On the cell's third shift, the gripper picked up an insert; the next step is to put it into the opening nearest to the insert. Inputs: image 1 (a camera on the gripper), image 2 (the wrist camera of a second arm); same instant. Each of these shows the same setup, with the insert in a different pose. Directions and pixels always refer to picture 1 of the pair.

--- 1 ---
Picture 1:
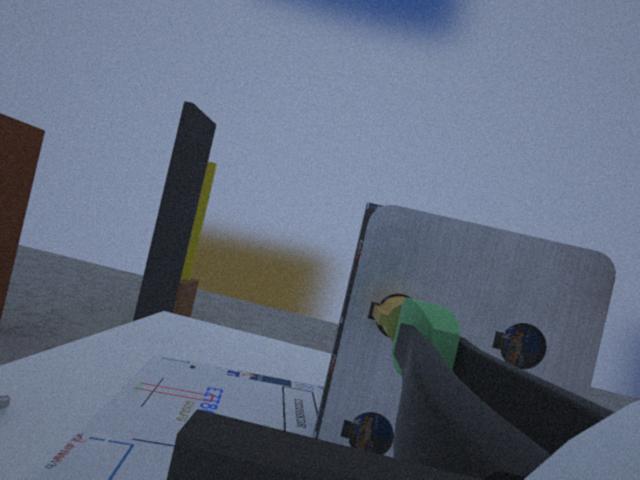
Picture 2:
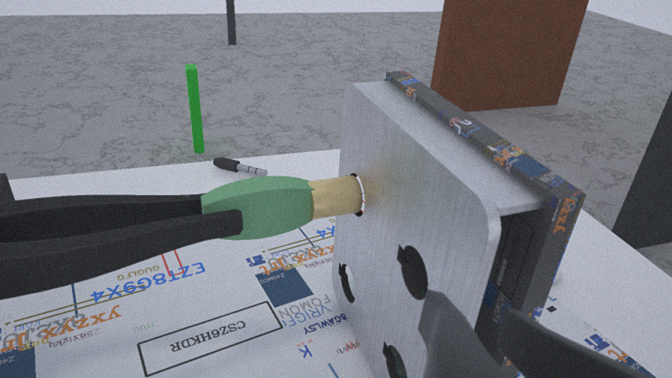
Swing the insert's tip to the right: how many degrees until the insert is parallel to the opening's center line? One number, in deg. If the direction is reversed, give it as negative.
0

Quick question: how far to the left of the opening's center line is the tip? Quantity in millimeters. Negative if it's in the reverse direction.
-0.1

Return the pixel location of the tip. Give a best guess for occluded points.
x=398, y=315

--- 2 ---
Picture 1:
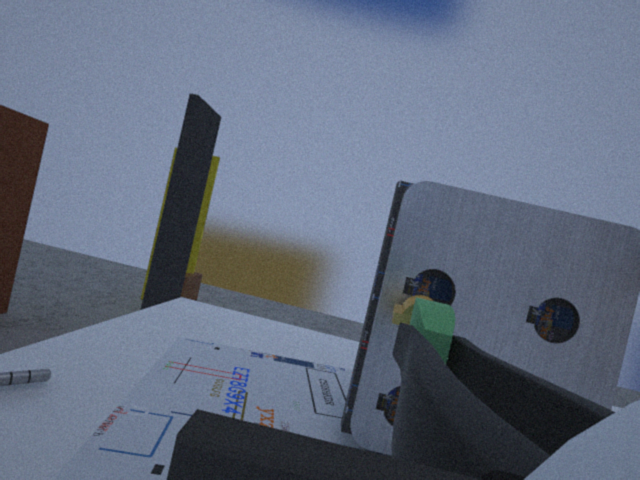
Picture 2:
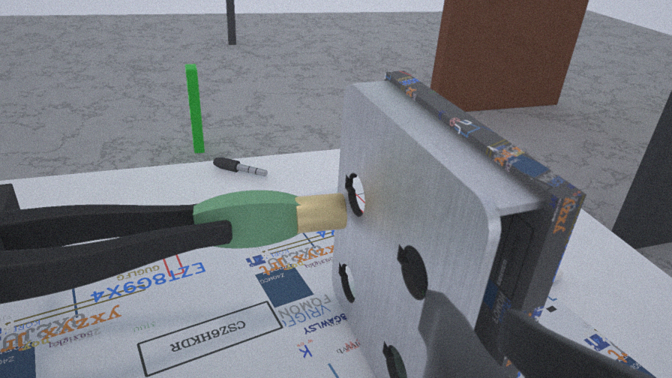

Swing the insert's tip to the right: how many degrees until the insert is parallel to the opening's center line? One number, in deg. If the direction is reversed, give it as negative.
-9

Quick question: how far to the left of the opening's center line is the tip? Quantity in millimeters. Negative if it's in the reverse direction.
+7.7

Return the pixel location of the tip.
x=419, y=314

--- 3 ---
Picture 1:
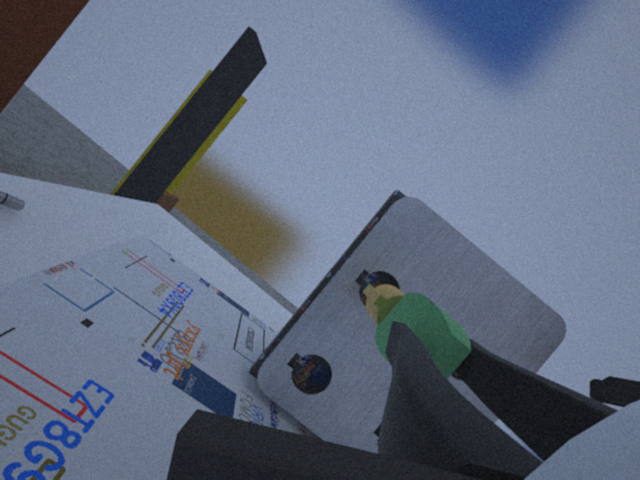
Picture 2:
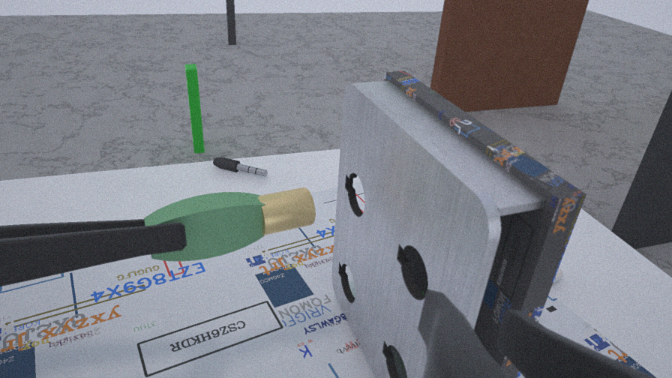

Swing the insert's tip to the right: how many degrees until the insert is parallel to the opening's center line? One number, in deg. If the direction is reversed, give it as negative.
+3

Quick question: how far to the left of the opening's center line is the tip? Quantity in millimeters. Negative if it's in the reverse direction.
+1.6

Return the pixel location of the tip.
x=384, y=303
